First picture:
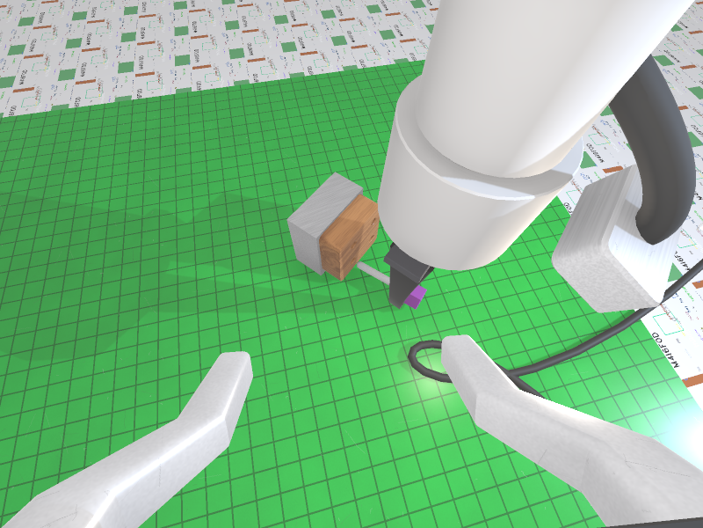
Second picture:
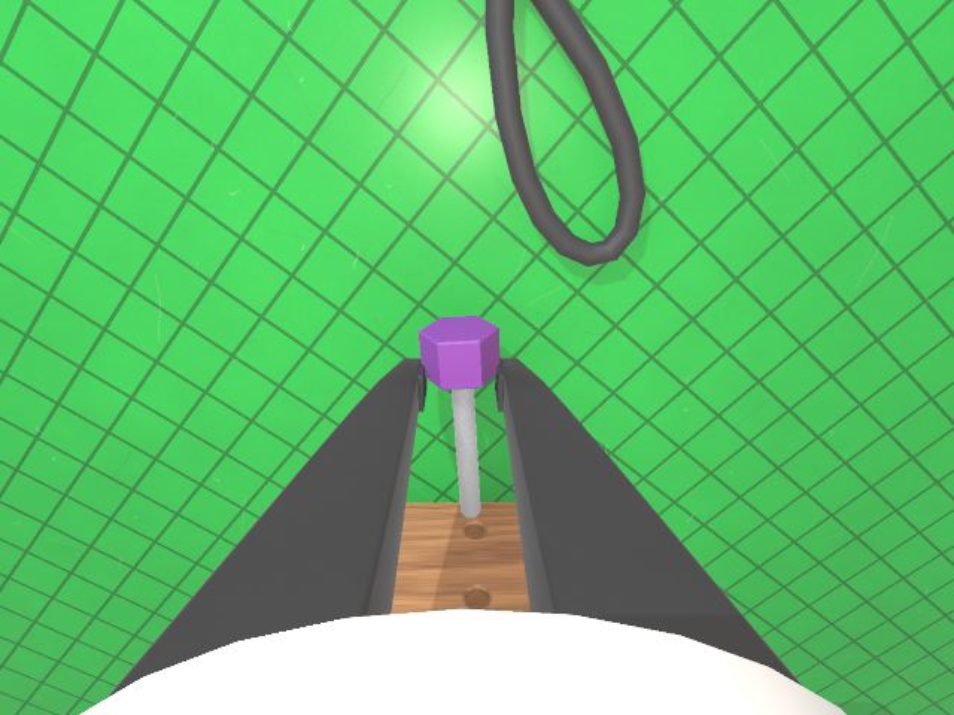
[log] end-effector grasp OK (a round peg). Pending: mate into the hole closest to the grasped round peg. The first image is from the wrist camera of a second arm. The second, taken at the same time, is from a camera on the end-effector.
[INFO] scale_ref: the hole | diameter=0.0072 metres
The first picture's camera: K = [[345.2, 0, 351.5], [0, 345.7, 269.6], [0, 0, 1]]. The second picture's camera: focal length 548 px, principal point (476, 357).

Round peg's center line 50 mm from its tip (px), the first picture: (405, 290)
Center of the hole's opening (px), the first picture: (353, 260)
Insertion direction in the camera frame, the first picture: [-0.81, -0.52, 0.26]
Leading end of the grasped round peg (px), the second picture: (471, 515)
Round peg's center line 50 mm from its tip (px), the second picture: (461, 378)

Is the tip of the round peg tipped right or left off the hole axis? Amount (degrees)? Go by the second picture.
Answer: Right, 3.6°

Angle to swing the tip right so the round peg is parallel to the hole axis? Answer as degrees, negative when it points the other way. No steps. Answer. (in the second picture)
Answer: -3.6
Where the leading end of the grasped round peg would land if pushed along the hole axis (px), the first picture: (353, 261)
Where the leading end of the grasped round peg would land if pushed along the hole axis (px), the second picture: (471, 524)
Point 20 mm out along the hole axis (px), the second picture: (475, 479)
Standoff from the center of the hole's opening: 3.7 mm

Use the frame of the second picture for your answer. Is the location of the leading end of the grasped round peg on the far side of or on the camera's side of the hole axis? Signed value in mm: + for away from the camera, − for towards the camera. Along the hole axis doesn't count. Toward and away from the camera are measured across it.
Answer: 2.5

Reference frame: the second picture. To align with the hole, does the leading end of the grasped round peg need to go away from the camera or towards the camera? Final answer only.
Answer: Towards
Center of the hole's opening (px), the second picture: (475, 529)
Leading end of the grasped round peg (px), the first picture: (357, 263)

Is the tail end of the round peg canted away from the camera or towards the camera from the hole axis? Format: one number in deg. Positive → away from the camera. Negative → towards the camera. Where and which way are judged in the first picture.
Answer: 1.7

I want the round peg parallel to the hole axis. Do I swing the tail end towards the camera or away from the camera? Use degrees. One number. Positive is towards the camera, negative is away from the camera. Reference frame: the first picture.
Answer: 1.7
